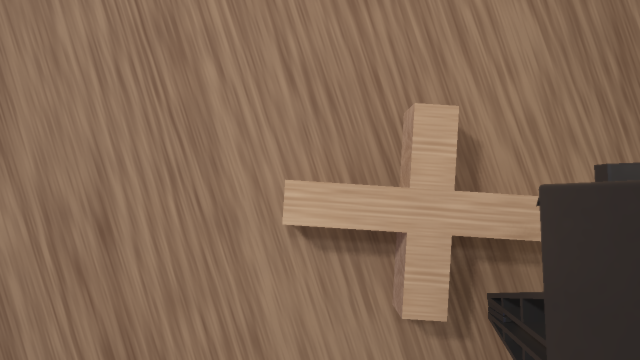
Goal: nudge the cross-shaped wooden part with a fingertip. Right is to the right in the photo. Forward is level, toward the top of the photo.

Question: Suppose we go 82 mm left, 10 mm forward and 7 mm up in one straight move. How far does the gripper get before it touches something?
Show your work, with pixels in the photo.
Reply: Path of the gripper's tip: (495, 305) to (286, 284)
Height above the table: 8 mm to 16 mm
After 19 mm, a finger hits the cross-shaped wooden part at (447, 288).
Answer: About 19 mm
